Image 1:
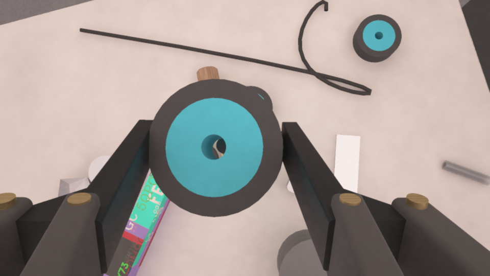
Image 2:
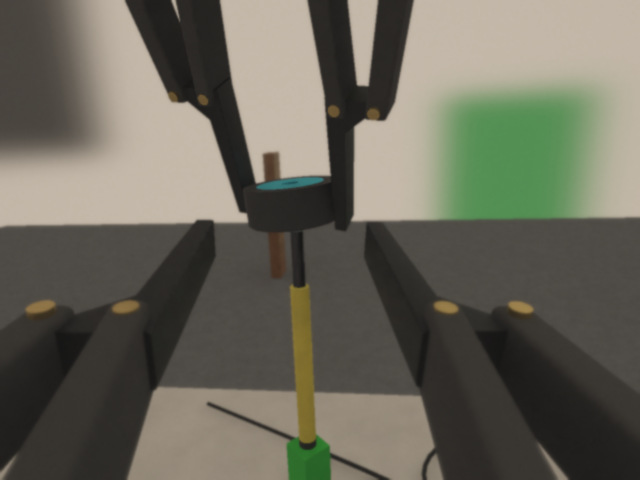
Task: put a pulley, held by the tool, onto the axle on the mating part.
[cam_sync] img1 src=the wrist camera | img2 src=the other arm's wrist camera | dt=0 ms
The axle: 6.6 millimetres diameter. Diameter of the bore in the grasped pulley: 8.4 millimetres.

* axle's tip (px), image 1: (224, 145)
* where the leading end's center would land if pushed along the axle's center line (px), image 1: (225, 150)
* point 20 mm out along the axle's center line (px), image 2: (294, 191)
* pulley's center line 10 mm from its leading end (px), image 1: (218, 148)
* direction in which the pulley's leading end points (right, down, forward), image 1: [0.12, 0.07, 0.99]
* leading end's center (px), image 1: (223, 149)
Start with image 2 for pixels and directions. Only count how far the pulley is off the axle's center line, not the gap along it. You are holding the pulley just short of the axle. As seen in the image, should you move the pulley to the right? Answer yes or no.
Yes
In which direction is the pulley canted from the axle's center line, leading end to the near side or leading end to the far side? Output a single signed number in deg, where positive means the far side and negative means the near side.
1
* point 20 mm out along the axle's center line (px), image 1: (217, 139)
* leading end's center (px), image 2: (294, 220)
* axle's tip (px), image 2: (296, 230)
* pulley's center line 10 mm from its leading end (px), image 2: (292, 200)
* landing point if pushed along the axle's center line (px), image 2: (295, 231)
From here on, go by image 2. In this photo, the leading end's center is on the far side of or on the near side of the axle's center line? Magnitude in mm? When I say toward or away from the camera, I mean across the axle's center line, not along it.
near side, 2 mm
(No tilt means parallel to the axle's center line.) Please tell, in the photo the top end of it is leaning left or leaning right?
left
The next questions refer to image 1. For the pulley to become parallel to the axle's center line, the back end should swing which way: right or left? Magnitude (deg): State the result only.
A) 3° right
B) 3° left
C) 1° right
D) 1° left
A
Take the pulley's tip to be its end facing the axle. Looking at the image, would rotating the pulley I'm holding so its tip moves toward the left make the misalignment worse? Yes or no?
No
